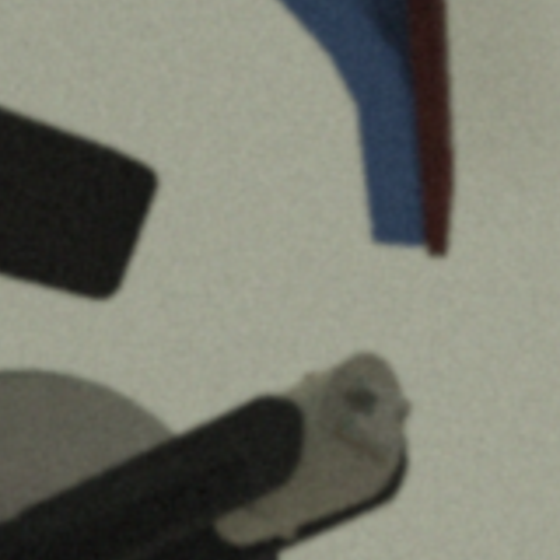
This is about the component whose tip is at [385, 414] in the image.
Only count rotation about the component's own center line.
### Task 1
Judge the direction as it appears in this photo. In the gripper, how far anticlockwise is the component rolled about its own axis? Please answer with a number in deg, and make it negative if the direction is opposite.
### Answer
-19

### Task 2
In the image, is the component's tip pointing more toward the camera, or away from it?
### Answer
Toward
